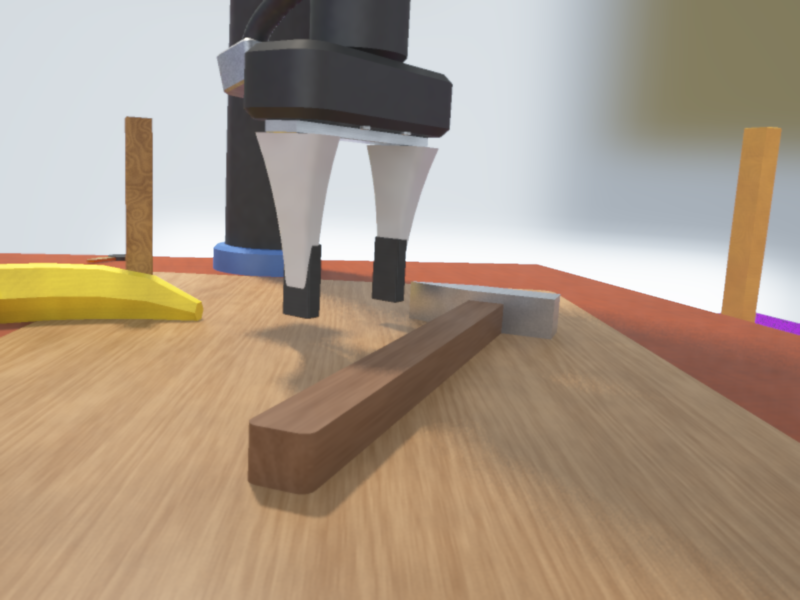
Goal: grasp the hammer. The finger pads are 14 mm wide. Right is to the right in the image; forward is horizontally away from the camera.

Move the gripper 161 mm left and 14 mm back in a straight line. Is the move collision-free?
No.
